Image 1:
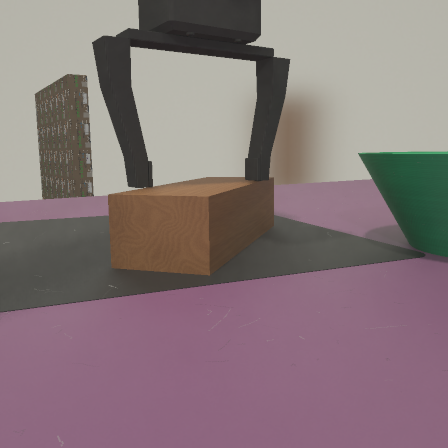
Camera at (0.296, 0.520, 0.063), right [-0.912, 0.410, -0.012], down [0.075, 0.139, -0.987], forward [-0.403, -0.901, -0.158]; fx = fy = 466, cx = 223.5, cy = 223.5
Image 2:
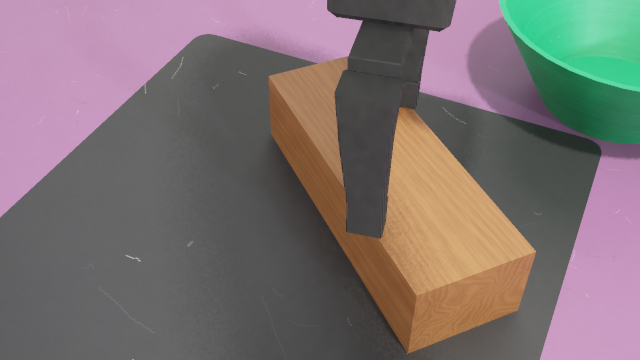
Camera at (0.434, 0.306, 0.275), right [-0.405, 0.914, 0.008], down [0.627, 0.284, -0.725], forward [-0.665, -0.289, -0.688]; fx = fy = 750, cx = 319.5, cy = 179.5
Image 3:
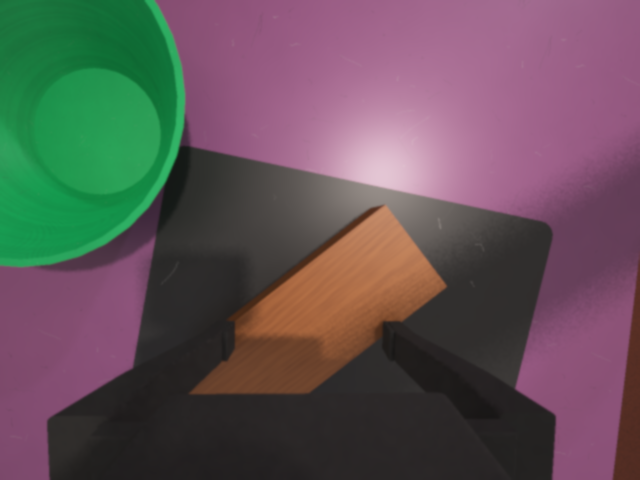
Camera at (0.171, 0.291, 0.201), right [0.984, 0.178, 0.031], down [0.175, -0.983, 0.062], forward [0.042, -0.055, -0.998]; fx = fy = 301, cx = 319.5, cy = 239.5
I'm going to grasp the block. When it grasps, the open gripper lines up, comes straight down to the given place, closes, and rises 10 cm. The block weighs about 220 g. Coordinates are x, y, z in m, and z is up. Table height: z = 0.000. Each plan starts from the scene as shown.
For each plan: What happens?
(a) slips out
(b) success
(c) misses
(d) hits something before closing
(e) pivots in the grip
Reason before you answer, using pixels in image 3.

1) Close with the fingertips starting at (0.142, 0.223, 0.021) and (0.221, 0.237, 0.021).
Open fingertips: (243, 322) and (374, 322)
Their height above the table: 0.021 m
Way in: a finger hits the block at (382, 335).
Answer: d

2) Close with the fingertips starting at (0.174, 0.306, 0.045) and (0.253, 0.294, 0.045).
Open fingertips: (321, 193) and (464, 243)
Their height above the table: 0.045 m
Way in: clear.
Between the pads: nothing. They close 0.005 m short of it.
Answer: c

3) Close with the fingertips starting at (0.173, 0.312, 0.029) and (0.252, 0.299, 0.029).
Open fingertips: (320, 185) and (450, 231)
Their height above the table: 0.029 m
Way in: clear.
The fingers overlap it by 0.011 m from their tips.
They meet a corner or a slope.
That's too steep for friction to hold.
Answer: a

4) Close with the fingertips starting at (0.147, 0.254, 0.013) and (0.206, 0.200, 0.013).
Open fingertips: (262, 272) and (338, 369)
Their height above the table: 0.013 m
Way in: clear.
The fingers overlap it by 0.027 m from their tips.
Width at the pads: 0.056 m
Once gripped, the pads press on it head-on.
Weight: about 220 g
Center of mass: (301, 323), 0.001 m horizontally from the middle of where it's gripped
The pads can hold that.
Answer: b

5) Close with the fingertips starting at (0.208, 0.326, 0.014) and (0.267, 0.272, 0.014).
Open fingertips: (379, 175) and (453, 276)
Their height above the table: 0.014 m
Way in: clear.
Between the pads: nothing. They close 0.006 m to the side of it.
Answer: c

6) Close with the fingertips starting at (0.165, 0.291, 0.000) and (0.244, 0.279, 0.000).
Open fingertips: (301, 219) and (413, 257)
Their height above the table: 0.000 m
Way in: a finger hits the block at (434, 279).
Answer: d
